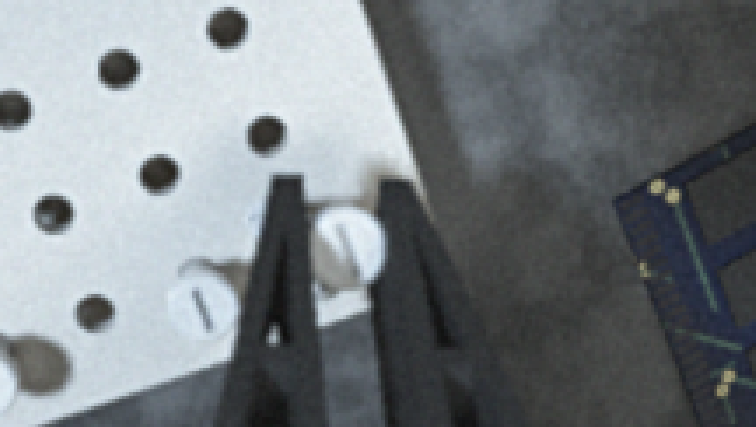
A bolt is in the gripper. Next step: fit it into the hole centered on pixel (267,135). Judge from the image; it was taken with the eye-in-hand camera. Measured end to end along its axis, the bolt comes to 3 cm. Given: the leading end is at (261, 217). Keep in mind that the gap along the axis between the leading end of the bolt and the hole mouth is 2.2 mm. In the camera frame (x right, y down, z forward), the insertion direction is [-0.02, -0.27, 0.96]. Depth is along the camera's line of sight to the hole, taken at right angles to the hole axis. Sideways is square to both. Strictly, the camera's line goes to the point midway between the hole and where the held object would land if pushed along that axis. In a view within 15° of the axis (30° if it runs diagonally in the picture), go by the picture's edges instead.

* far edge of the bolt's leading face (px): (268, 233)
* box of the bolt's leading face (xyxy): [244, 199, 278, 235]
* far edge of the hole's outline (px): (274, 155)
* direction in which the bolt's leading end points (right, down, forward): [-0.18, -0.09, 0.98]
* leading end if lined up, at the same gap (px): (269, 140)
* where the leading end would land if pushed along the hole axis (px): (259, 212)
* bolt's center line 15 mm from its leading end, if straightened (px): (275, 259)
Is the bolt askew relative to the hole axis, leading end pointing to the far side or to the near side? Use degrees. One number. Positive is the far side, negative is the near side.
6
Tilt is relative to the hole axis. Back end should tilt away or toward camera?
away
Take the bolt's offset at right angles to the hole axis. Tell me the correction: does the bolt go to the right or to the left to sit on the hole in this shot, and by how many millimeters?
To the right, 3.8 millimeters
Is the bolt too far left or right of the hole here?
left
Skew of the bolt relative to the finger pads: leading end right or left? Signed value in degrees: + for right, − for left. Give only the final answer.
-11
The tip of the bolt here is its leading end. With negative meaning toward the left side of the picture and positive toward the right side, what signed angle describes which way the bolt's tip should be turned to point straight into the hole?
+13°
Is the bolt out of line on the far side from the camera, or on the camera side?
On the far side from the camera, 8.0 mm.
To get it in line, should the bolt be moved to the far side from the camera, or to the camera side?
To the camera side, 8.0 mm.
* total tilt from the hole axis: 14 deg
